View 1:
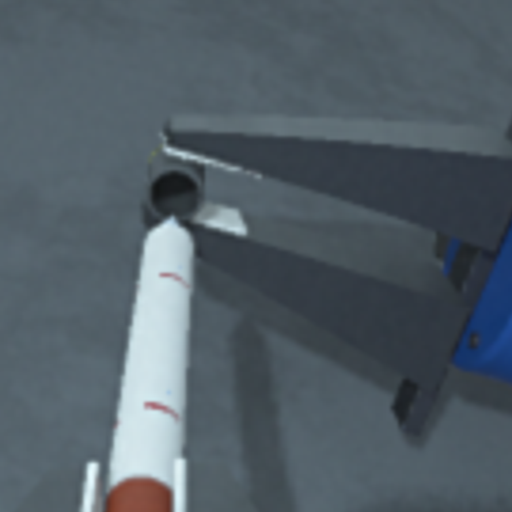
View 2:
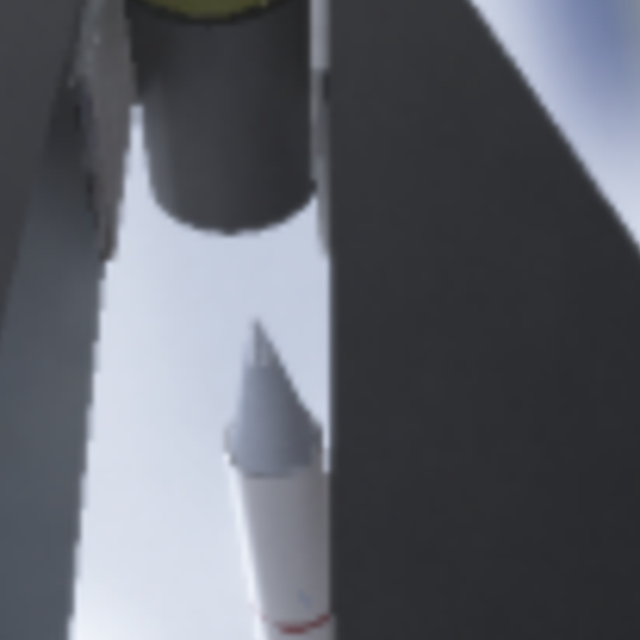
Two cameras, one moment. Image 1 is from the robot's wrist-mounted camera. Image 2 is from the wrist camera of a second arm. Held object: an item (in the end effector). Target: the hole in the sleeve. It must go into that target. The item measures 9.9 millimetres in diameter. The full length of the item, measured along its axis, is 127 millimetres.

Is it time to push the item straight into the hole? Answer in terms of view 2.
Yes. It's lined up and straight, so slide it straight in.

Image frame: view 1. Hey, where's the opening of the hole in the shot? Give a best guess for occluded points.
(174, 195)

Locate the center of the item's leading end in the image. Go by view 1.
(171, 220)

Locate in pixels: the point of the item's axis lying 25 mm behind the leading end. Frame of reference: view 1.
(167, 259)

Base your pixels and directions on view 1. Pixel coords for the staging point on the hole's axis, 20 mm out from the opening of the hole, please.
(173, 220)

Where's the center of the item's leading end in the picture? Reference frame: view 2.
(256, 324)

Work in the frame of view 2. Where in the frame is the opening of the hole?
(236, 175)

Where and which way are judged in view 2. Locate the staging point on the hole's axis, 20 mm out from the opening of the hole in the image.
(252, 333)

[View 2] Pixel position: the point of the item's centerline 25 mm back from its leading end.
(279, 484)

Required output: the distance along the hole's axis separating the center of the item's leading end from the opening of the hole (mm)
19.0

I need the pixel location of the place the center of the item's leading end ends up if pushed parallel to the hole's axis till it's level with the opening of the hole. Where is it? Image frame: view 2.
(241, 173)

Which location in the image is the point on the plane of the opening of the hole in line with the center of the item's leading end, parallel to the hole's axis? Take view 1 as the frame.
(173, 196)

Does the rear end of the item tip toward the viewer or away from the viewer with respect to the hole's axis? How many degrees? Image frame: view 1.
1° away
